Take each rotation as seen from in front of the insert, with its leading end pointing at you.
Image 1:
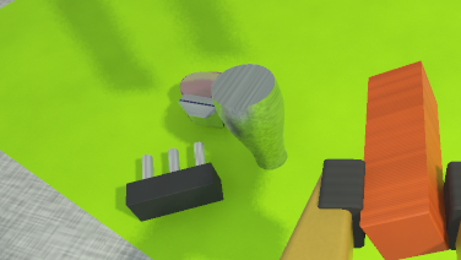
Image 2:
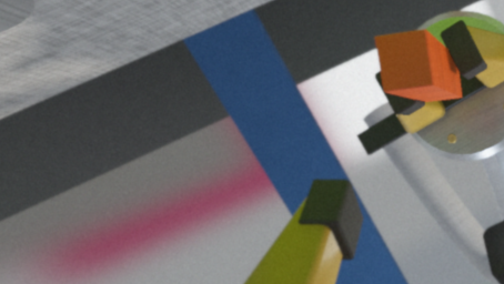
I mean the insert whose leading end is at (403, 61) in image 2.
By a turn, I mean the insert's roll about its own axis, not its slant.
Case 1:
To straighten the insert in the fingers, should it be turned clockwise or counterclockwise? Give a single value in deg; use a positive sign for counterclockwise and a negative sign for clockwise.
22.0
